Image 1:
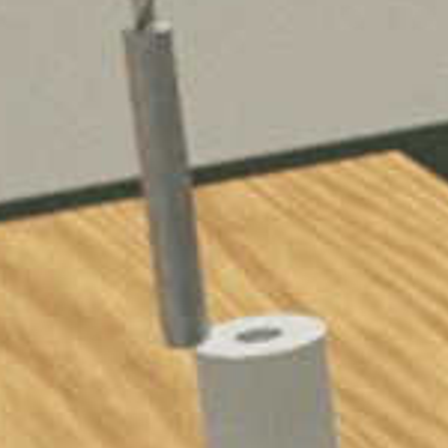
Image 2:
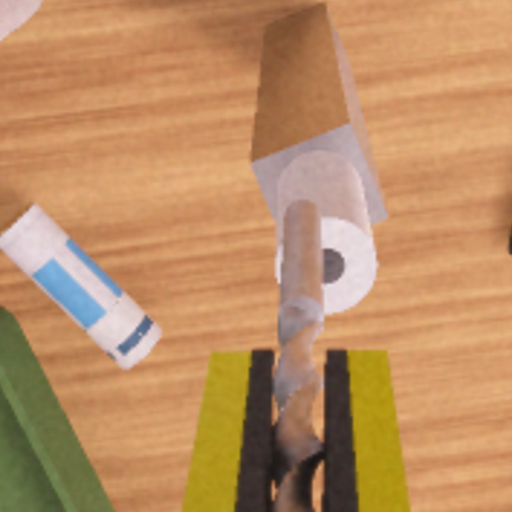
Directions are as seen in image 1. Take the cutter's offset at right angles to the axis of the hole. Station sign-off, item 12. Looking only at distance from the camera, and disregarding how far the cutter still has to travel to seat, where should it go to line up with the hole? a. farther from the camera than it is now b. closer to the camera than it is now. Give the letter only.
a

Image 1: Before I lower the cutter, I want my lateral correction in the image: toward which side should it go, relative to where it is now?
The right.

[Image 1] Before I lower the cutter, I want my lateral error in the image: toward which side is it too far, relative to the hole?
The left.

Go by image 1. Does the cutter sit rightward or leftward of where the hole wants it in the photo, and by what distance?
Leftward, 7.2 mm
